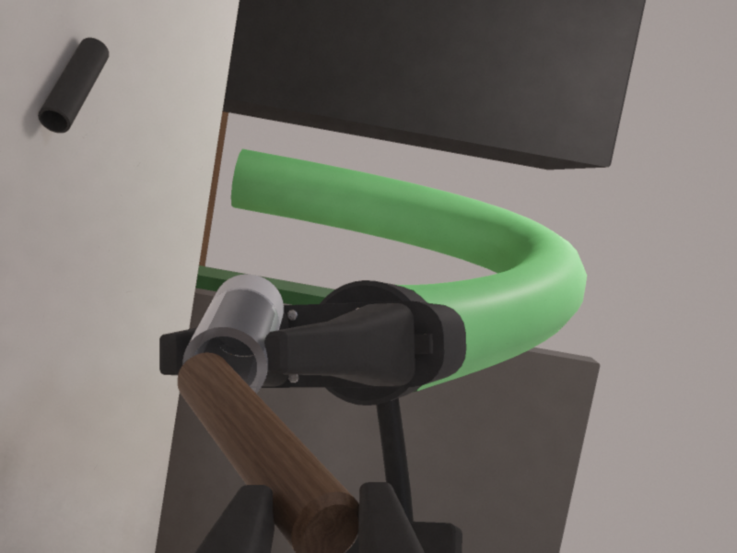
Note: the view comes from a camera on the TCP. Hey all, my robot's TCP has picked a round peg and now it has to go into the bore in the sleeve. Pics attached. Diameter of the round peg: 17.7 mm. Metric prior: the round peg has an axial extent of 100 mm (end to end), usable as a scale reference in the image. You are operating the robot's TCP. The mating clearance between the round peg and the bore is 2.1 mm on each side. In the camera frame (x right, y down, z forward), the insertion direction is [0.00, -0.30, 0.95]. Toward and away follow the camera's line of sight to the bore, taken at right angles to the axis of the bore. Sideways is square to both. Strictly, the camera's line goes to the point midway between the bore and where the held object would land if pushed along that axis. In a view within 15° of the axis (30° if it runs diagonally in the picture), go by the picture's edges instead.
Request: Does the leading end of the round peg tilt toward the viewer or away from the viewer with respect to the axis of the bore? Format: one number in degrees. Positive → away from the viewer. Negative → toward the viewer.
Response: 13
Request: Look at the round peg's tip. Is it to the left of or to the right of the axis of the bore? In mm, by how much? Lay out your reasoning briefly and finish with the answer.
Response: Leading end at (202, 376), bore at (224, 366)
Gap along the axis ≈ 8.1 mm
Pushed straight in, it lands at (206, 366)
Its miss has a component of 16.8 px to the left
Scale that way ≈ 2.99 px/mm
Offset = 16.8 / 2.99 = 5.6 mm
Answer: Left, 5.6 mm
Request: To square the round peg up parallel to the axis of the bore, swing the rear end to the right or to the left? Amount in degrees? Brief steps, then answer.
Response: Leading end at (202, 376)
50 mm back along its center line: (254, 439)
If it were straight, that would be at (166, 454)
The difference has a component of 75.6 px to the right
At about 3.69 px/mm, that's 75.6 / 3.69 = 20.5 mm
Its rear end leans asin(20.5 / 50) = 24° that way, so its leading end points to the left
Answer: Left, 24 degrees
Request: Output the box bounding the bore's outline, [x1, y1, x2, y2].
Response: [192, 336, 257, 395]
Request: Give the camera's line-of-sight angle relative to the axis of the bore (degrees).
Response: 26 degrees
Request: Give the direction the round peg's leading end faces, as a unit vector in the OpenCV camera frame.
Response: [-0.46, -0.25, 0.85]
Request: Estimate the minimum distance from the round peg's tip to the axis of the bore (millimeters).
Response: 6.2 mm
